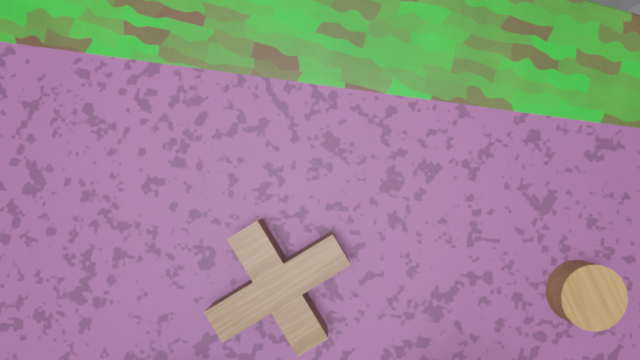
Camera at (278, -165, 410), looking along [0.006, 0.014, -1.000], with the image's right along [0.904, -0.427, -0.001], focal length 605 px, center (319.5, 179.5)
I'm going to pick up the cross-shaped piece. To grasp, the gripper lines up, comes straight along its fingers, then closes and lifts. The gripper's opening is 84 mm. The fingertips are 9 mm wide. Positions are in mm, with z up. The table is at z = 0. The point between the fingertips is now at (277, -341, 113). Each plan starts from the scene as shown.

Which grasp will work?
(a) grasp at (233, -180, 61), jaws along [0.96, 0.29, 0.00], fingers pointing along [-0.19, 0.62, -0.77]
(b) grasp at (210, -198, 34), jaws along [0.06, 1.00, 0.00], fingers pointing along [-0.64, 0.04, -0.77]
(b)
